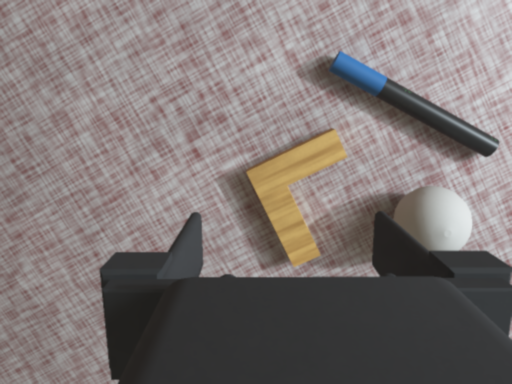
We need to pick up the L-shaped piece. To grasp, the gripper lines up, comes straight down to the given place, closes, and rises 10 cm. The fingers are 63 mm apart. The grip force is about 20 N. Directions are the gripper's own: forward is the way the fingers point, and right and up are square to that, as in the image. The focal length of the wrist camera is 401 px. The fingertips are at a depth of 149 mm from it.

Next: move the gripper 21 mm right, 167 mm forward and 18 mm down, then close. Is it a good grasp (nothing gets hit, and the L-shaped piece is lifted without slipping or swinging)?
No.

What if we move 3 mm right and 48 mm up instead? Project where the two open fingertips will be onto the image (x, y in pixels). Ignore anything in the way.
[207, 109] and [389, 108]

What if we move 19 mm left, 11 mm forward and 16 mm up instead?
[157, 192] and [318, 191]
